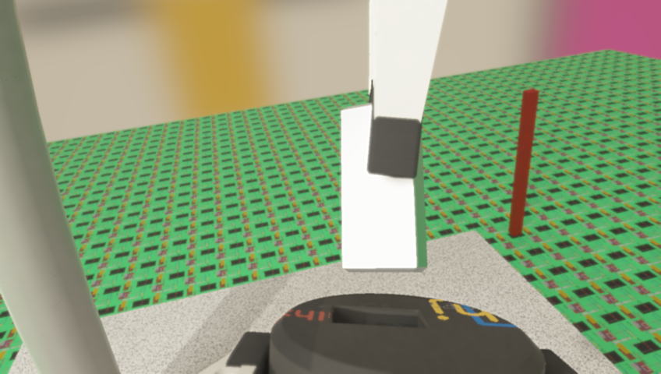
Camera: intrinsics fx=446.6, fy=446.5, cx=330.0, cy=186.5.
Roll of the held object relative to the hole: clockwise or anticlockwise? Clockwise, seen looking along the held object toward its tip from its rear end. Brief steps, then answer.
Across its tip, its midline runs from (355, 272) to (417, 272)
Matched to the hole, that would run from (352, 272) to (418, 272)
So it's rolled about 24° clockwise
=> clockwise
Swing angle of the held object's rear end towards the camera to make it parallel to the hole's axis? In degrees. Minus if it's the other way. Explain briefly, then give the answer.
If it were straight, the held object would be seen about 79° from end-on
It's seen about 90° from end-on
Its rear end leans 90 - 79 = 11° further from the camera, so its tip points nearer to the camera
=> +11
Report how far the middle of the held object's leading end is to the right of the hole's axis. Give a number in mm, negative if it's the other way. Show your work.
Tip at (385, 272), hole at (377, 315)
Gap along the axis ≈ 9.3 mm
Pushed straight in, it lands at (383, 308)
Its miss has a component of 6.4 px to the right
Scale that way ≈ 4.1 px/mm
Offset = 6.4 / 4.1 = 1.6 mm
=> +1.6
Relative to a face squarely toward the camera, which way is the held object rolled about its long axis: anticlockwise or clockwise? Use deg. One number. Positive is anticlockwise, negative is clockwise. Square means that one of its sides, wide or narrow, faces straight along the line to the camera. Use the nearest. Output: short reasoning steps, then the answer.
Across its tip, its midline runs from (355, 272) to (417, 272)
Square to the camera, that would run from (353, 272) to (418, 272)
So it's rolled about 20° clockwise
=> -20
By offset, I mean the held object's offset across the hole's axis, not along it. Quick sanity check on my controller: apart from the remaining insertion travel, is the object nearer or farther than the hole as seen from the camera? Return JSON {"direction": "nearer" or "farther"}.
{"direction": "farther"}
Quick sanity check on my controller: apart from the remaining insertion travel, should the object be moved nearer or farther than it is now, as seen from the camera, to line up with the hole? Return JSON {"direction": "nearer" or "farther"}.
{"direction": "nearer"}
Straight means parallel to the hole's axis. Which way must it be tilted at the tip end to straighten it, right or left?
left
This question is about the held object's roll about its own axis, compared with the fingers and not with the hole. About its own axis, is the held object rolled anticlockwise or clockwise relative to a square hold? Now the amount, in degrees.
clockwise, 23°
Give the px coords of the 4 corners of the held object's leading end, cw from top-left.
(349, 272), (361, 272), (422, 272), (412, 272)
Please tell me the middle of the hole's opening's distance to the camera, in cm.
11.2 cm
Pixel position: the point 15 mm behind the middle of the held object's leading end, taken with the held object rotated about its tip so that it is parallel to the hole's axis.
(388, 213)
